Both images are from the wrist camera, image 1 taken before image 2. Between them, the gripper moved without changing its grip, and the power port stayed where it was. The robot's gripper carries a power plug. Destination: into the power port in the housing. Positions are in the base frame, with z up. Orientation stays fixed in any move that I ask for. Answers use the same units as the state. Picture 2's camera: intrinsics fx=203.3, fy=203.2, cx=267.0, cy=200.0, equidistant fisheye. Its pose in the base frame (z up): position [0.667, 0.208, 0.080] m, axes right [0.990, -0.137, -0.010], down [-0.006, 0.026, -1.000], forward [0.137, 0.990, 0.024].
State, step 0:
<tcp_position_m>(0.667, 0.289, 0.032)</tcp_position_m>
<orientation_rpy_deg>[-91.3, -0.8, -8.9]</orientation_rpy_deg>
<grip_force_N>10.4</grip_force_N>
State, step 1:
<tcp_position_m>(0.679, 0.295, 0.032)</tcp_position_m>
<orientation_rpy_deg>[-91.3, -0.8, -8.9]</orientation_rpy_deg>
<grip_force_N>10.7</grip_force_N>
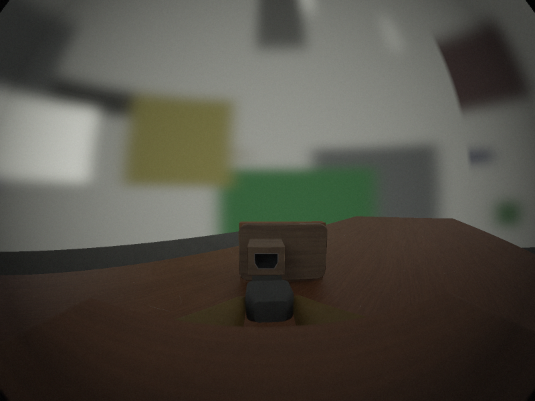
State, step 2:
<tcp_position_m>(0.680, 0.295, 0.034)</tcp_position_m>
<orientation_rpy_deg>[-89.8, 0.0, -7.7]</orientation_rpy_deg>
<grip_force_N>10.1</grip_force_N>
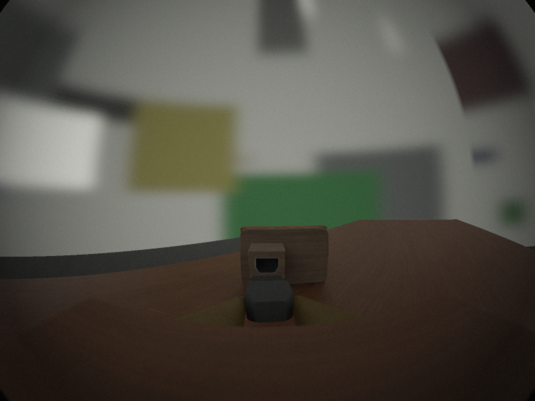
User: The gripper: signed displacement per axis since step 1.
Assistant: (0.001, 0.000, 0.002)
